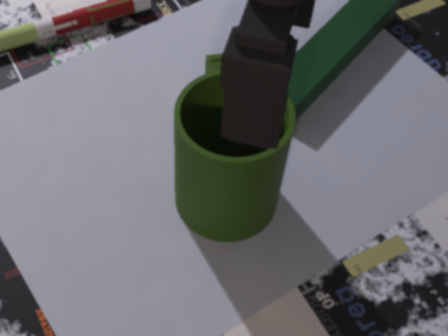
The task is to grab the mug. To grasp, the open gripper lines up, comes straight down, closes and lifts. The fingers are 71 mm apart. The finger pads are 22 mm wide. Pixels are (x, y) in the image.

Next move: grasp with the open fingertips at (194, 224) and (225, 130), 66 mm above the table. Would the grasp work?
Yes.
